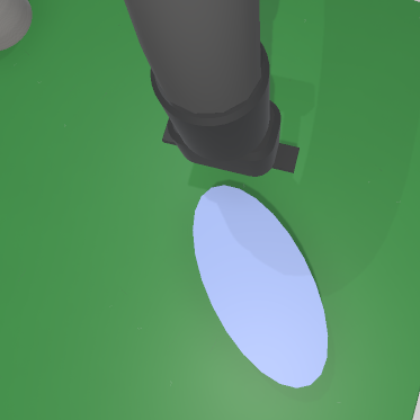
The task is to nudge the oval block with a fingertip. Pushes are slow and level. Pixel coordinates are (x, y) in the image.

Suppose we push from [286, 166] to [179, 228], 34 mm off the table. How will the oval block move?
It slides, and turns counterclockwise by about 35° (seen from above).
